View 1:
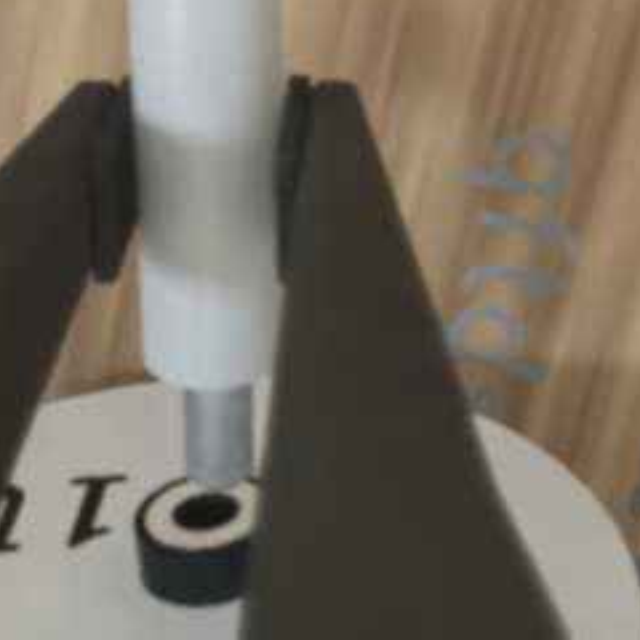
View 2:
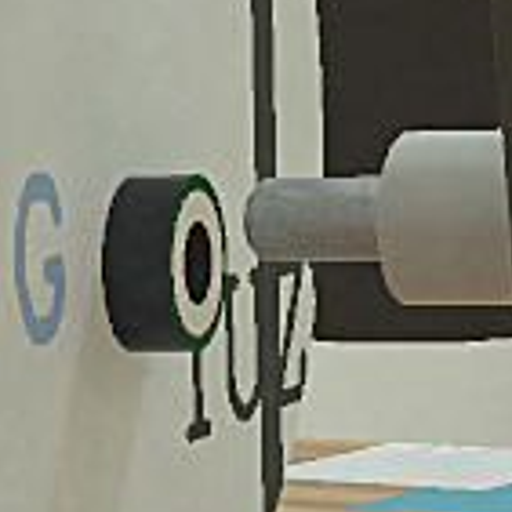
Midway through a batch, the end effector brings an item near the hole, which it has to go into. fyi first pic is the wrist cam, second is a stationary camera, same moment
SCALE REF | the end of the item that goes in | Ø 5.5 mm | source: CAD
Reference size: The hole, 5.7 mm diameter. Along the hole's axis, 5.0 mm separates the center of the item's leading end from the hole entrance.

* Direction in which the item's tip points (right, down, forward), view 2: [-0.87, -0.08, 0.49]
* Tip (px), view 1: (220, 477)
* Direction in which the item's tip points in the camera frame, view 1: [0.00, 0.97, 0.26]
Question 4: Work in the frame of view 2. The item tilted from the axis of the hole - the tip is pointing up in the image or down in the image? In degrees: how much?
0°
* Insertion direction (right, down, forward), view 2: [-0.90, -0.06, 0.42]
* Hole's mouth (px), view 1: (206, 511)
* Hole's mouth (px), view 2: (197, 263)
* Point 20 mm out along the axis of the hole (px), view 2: (481, 260)
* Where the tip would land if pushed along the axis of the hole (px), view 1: (226, 532)
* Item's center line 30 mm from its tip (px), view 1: (209, 123)
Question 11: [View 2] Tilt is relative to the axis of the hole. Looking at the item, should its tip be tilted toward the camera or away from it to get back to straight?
toward
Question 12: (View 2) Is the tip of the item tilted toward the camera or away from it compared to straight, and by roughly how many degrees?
Away from the camera, 4°
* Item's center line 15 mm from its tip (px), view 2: (466, 217)
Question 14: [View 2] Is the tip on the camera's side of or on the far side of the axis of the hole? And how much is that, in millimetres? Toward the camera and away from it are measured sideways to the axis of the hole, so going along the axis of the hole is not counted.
Camera's side, 2 mm
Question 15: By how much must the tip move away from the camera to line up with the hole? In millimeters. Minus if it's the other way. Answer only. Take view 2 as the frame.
2
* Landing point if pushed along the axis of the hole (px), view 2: (185, 221)
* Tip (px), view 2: (255, 220)
